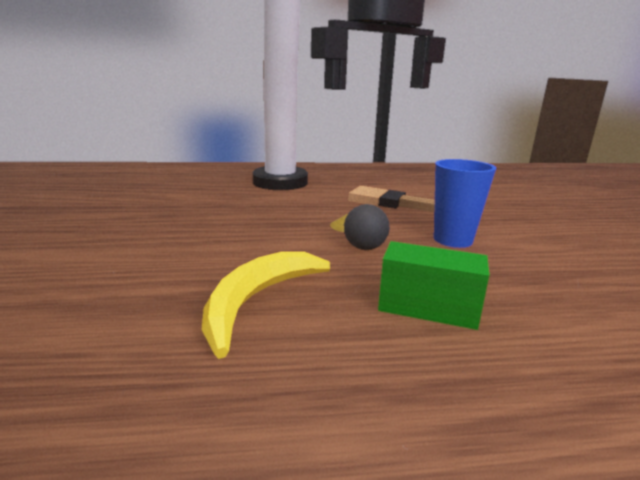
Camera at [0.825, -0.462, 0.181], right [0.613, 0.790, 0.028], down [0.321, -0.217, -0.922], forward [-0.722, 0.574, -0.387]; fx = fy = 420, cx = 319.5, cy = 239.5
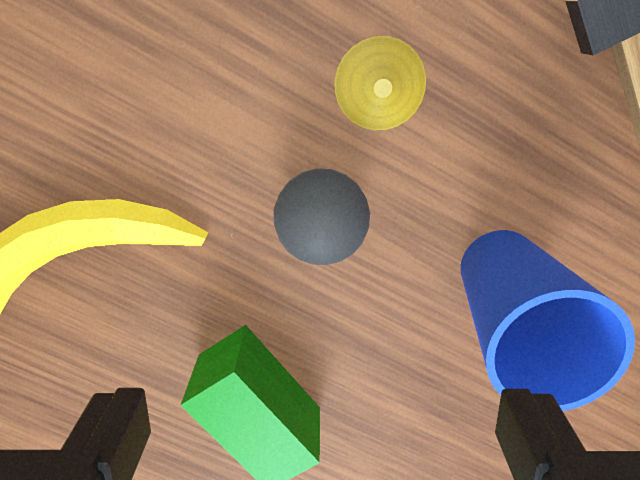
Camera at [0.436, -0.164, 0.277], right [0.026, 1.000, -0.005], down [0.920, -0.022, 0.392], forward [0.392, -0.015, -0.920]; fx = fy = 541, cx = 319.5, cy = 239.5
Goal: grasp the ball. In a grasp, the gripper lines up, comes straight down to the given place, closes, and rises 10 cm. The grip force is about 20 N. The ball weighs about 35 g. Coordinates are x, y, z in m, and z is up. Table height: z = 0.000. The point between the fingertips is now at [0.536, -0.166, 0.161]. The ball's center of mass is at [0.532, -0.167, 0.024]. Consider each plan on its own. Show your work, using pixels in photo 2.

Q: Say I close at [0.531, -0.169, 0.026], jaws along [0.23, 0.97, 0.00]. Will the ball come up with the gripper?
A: Open fingertips: [223, 197] and [409, 234]
Their height above the table: 0.026 m
Way in: clear.
The fingers overlap it by 0.022 m from their tips.
Width at the pads: 0.046 m
Once gripped, the pads press on it about 10° from head-on.
Weight: about 35 g
Center of mass: [321, 217], 0.001 m horizontally from the middle of where it's gripped
The pads can hold that.
Answer: Yes

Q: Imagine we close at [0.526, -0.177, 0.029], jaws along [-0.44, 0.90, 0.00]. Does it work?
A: Open fingertips: [217, 251] and [387, 166]
Their height above the table: 0.029 m
Way in: clear.
The fingers overlap it by 0.019 m from their tips.
Width at the pads: 0.045 m
Once gripped, the pads press on it about 15° from head-on.
Weight: about 35 g
Center of mass: [321, 217], 0.010 m horizontally from the middle of where it's gripped
The pads can hold that.
Answer: Yes.
